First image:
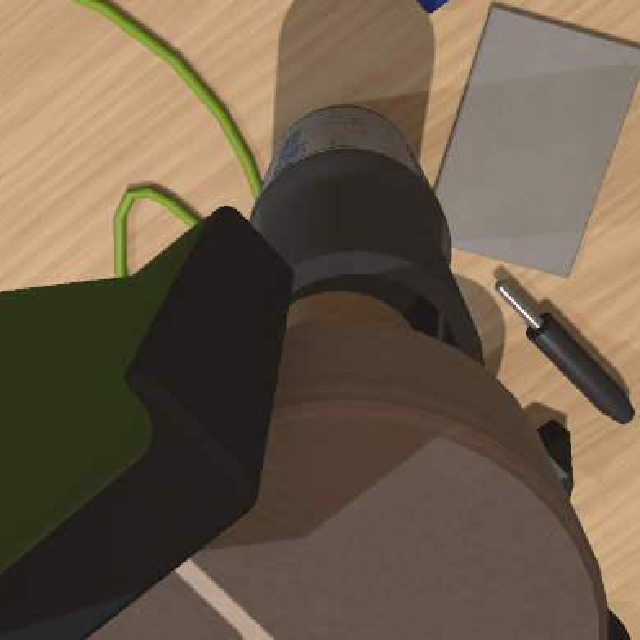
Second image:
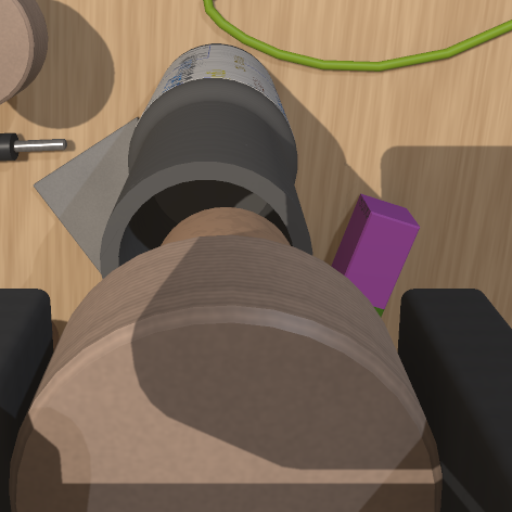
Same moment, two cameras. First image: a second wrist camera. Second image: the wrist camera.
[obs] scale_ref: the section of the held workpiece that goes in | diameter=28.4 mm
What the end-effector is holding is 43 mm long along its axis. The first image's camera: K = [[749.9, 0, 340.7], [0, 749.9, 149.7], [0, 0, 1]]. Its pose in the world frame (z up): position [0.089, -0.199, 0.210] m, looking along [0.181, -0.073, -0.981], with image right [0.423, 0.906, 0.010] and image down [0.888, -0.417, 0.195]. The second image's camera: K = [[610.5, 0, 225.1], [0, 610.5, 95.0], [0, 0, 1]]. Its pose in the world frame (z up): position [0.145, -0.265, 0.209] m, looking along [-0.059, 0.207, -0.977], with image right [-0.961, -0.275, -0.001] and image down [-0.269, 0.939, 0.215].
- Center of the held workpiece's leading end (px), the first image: (339, 372)
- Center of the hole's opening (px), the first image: (354, 375)
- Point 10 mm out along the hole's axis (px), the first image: (357, 415)
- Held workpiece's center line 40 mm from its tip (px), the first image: (342, 624)
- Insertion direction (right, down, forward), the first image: [-0.01, -0.19, 0.98]
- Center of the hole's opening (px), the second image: (206, 262)
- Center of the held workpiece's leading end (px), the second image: (225, 273)
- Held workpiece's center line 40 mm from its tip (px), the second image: (225, 483)
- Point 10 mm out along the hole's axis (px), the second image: (204, 295)
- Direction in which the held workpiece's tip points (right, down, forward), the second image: [0.00, -0.22, 0.98]
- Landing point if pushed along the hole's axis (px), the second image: (225, 262)
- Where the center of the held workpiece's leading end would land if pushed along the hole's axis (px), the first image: (338, 359)
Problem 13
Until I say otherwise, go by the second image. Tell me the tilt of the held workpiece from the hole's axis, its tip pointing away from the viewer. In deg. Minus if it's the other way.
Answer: 0
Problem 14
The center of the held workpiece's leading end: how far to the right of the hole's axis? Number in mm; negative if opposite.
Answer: 3.2
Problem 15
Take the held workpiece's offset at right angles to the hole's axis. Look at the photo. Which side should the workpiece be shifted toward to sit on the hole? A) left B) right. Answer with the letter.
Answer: A
